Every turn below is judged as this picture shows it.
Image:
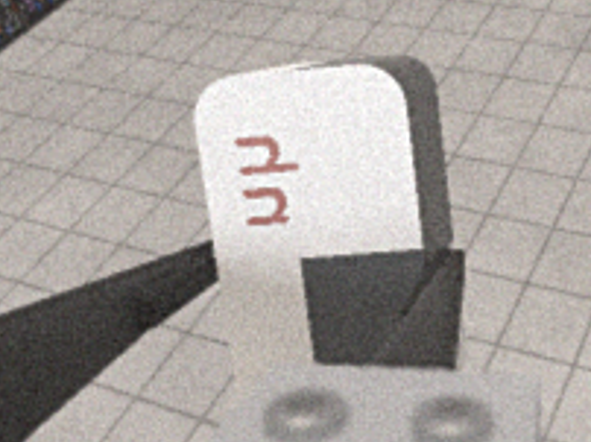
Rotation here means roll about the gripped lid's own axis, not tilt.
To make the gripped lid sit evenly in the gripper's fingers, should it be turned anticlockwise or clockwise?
clockwise
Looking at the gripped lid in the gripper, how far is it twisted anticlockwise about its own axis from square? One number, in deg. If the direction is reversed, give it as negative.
7
